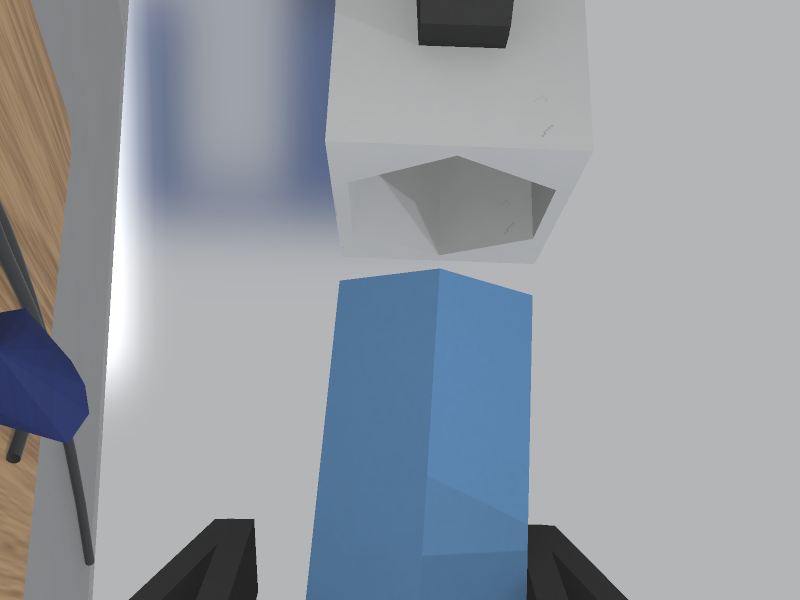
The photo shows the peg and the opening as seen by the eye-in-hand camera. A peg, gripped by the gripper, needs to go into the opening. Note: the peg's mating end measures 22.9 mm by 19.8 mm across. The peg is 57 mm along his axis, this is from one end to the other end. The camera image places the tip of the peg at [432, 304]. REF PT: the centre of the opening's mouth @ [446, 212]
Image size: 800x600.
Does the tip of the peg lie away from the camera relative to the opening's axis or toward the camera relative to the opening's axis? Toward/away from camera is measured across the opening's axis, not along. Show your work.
Tip at [432, 304], opening at [446, 212]
Gap along the axis ≈ 12.4 mm
Pushed straight in, it lands at [434, 203]
Its miss has a component of 9.3 px toward the camera
Scale that way ≈ 3.81 px/mm
Offset = 9.3 / 3.81 = 2.4 mm
=> toward
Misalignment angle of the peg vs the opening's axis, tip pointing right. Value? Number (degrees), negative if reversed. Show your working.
Tip at [432, 304]
20 mm back along its center line: [420, 491]
If it were straight, that would be at [428, 492]
The difference has a component of 8.3 px left
At about 9.88 px/mm, that's 8.3 / 9.88 = 0.8 mm
Its tail end leans asin(0.8 / 20) = 2° that way, so its tip points right
=> 2
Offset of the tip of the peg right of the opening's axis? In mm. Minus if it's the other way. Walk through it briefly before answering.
Tip at [432, 304], opening at [446, 212]
Gap along the axis ≈ 12.4 mm
Pushed straight in, it lands at [434, 203]
Its miss has a component of 12.6 px left
Scale that way ≈ 8.57 px/mm
Offset = 12.6 / 8.57 = 1.5 mm
=> -1.5
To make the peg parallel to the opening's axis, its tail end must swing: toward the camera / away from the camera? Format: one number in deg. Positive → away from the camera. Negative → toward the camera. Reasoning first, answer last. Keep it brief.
If it were straight, the peg would be seen about 71° from end-on
It's seen about 72° from end-on
Its tail end leans 72 - 71 = 1° away from the camera, so its tip points toward the camera
=> -1
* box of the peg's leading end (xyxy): [340, 270, 530, 331]
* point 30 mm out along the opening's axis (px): [443, 471]
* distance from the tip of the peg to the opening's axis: 2.9 mm
